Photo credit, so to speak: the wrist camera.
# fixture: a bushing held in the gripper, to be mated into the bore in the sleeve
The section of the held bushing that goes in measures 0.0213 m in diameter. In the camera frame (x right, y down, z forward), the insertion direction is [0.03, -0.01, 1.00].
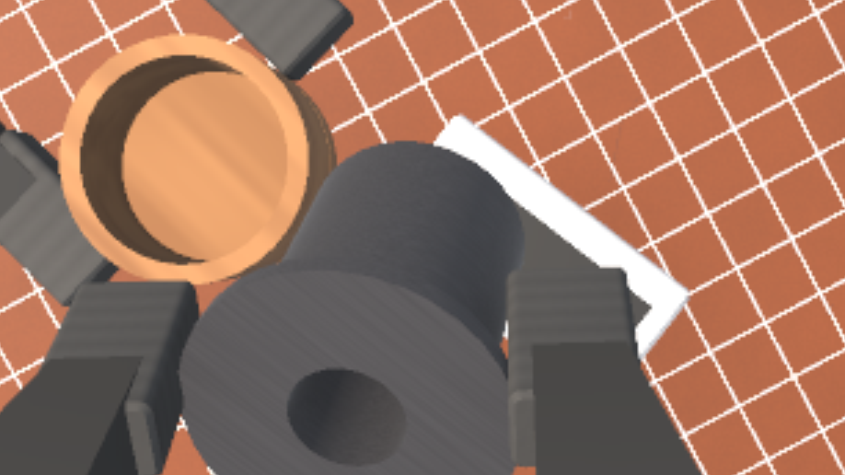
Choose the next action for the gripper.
Swing the bushing's rear end 8° right and 31° up in the image, pivoting on its leading end. Move the bushing 25 mm left and 8 mm up in the image. Then guide it straight in.

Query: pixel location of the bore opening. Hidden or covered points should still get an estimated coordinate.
(183, 159)

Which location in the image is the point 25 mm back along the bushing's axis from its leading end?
(357, 392)

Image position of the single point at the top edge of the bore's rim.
(183, 55)

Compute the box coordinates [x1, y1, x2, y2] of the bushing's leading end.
[312, 141, 524, 326]

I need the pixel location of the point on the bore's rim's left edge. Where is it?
(79, 160)

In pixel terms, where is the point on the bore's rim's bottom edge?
(183, 264)

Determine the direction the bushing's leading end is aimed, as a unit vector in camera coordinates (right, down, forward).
[0.17, -0.53, 0.83]

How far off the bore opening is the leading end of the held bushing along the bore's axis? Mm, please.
Hard to tell from nearly end-on: probably 0 to 16 mm. A side view would settle it.

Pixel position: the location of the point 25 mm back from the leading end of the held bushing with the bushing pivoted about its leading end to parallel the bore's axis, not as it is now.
(394, 239)

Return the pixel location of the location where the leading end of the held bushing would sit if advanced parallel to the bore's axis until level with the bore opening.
(421, 237)
